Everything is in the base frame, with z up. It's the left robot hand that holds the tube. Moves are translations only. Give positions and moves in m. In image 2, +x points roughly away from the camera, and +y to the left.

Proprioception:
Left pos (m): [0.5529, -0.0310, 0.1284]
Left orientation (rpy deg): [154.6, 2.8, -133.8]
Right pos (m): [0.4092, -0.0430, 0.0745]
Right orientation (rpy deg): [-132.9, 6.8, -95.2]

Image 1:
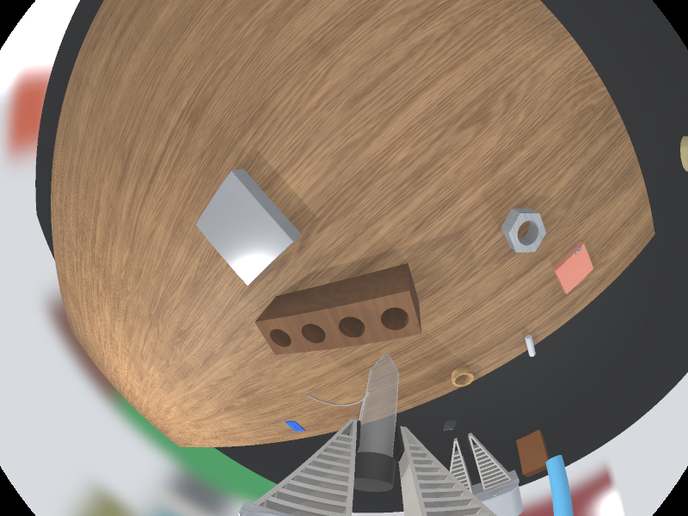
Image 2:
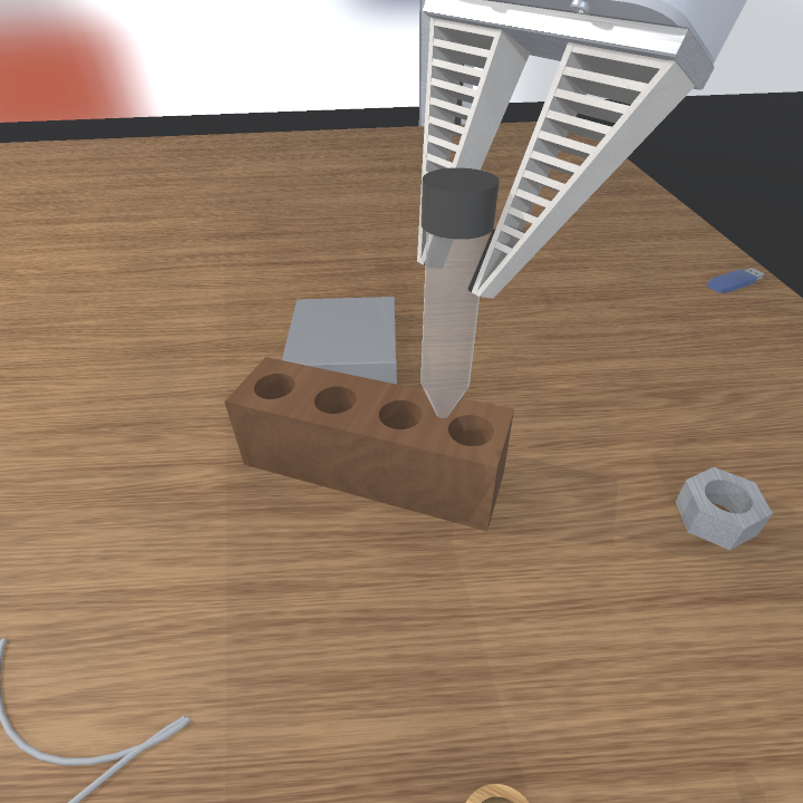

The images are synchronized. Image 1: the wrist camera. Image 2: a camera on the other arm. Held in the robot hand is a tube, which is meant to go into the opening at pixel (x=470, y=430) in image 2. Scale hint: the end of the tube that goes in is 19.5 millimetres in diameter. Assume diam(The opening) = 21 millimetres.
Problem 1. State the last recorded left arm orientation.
[154.6, 2.8, -133.8]

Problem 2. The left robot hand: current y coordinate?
-0.0310 m
